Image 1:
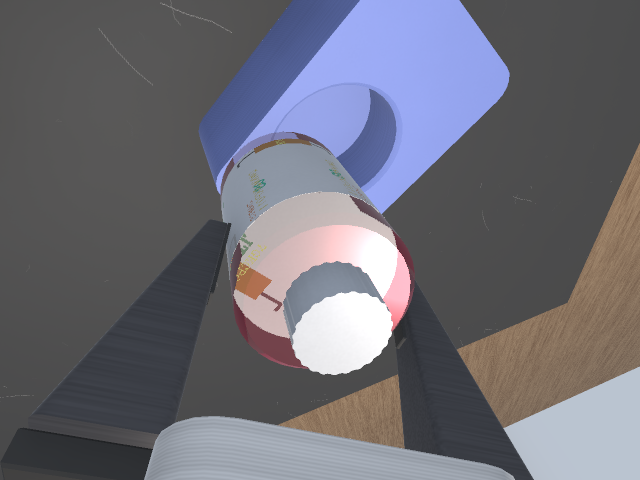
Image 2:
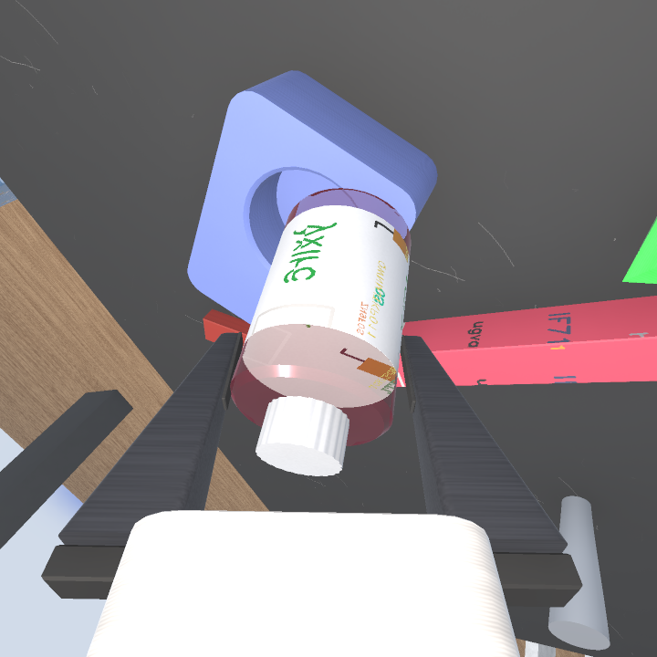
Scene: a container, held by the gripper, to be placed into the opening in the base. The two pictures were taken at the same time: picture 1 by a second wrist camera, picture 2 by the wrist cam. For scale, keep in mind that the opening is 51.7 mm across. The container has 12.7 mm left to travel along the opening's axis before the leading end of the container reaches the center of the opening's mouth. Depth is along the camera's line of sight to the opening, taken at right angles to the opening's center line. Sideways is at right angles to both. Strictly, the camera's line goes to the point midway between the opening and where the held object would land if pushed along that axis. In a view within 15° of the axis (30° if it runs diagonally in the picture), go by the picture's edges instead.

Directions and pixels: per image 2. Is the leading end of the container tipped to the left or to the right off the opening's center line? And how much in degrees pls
left, 17 degrees
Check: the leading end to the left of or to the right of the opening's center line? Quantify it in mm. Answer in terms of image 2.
right, 12.8 mm
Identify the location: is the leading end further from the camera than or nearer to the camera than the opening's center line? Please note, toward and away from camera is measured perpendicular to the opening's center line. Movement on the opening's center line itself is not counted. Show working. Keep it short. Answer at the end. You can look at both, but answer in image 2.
Image 2: leading end at [348, 237], opening at [303, 236]
Image 1: leading end at [282, 191], opening at [337, 151]
Let g be the gap along the axis, d the offset away from image 2's camera, and s the offset to the right in image 2
s ≈ 12.8 mm
In image 2 it looks -10.3 mm out along the axis: 0.61 g + 0.79 d - 0.05 s = -10.3
In image 1 it looks -23.6 mm across the axis (right is positive): 0.99 d - 0.12 s = -23.6
Solving: g = 13.0 mm, d = -22.3 mm
Final answer: nearer
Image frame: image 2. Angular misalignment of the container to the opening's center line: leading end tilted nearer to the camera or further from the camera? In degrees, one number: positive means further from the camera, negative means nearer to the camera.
-5
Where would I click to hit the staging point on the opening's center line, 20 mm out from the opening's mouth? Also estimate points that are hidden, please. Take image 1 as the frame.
[357, 182]
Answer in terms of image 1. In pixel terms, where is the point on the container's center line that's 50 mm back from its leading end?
[312, 262]
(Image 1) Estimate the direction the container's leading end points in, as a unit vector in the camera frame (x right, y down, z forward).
[-0.23, -0.46, 0.86]
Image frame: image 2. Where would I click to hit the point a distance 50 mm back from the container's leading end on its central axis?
[321, 357]
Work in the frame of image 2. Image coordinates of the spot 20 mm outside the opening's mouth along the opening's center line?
[281, 260]
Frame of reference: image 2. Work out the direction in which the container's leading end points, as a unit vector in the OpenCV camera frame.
[0.18, -0.80, 0.57]
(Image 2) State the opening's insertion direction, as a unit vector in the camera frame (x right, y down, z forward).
[0.38, -0.60, 0.70]
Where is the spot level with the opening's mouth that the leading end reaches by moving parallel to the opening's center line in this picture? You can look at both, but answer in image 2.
[360, 221]
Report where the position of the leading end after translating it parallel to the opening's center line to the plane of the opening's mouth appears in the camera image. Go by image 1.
[272, 170]
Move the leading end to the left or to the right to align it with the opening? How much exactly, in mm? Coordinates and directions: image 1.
right, 24.5 mm
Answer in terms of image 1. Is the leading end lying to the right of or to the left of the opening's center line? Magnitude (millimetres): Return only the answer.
left, 24.5 mm
